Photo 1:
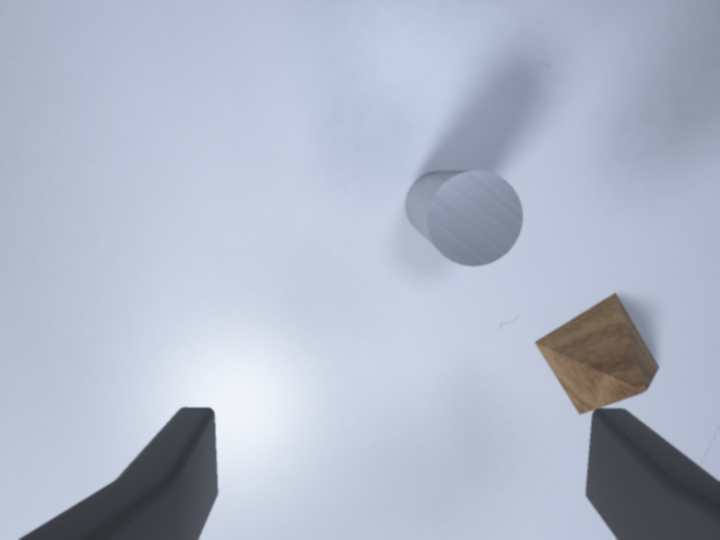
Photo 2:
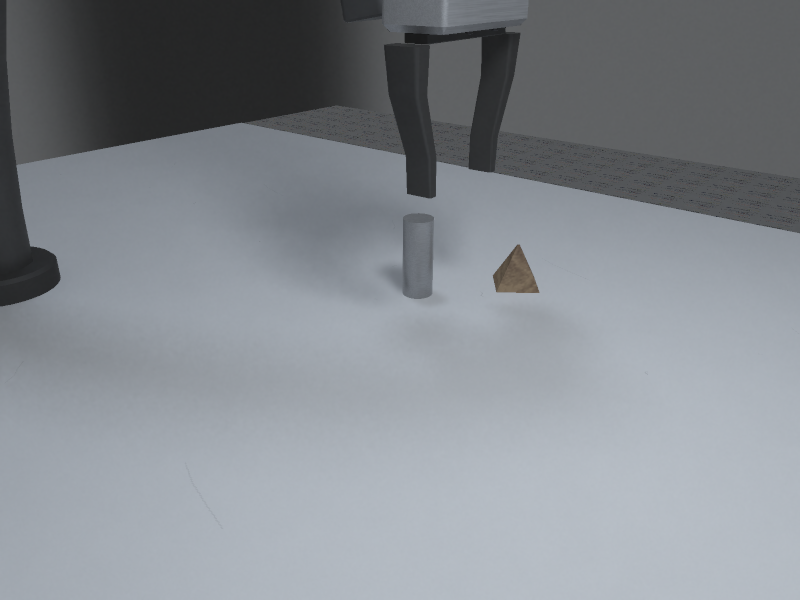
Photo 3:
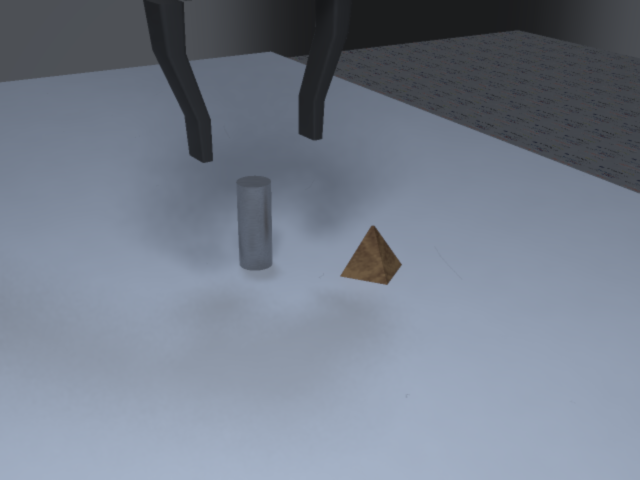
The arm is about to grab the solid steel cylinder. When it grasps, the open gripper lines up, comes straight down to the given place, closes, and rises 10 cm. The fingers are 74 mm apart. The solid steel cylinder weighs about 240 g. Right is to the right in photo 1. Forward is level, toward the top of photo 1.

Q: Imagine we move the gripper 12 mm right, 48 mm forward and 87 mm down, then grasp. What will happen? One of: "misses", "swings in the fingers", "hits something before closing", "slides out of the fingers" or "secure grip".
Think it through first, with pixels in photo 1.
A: Open fingertips: [308, 194] and [528, 195]
Their height above the table: 19 mm
Way in: clear.
The fingers overlap it by 46 mm from their tips.
Width at the pads: 24 mm
Once gripped, the pads press on it head-on.
Weight: about 240 g
Center of mass: [453, 210], 5 mm horizontally from the middle of where it's gripped
The pads can hold that.
Answer: secure grip
